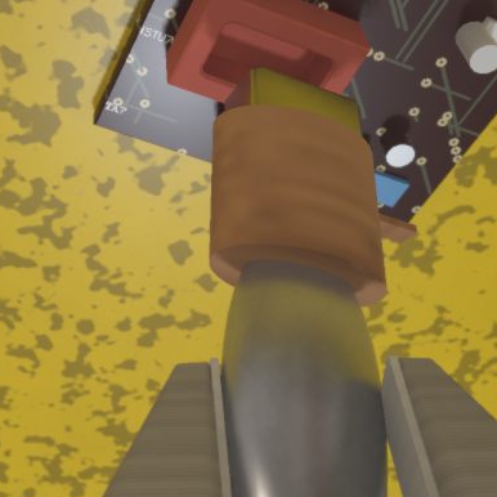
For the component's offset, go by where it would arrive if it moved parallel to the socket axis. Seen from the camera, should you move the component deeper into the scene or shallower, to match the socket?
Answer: Shallower
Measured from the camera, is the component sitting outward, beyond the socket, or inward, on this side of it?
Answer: Outward
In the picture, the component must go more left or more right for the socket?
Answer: More left
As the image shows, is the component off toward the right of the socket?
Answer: Yes
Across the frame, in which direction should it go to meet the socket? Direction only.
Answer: left
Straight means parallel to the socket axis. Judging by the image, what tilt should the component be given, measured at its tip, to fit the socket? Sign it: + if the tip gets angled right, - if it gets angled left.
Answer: -9°
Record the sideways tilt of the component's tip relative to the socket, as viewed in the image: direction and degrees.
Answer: Right, 9°
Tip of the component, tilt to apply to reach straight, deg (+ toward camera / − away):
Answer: -15°
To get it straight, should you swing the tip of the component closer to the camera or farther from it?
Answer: farther
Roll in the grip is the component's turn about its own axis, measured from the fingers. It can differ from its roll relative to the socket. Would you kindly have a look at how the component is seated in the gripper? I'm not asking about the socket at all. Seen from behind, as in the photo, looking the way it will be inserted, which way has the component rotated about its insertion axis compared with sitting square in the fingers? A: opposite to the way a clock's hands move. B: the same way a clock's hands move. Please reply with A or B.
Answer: B
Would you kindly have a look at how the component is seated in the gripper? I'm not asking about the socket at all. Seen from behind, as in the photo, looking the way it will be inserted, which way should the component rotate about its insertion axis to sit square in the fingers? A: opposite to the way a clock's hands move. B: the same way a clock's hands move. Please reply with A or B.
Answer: A
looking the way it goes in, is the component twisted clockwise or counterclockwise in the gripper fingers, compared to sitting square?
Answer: clockwise
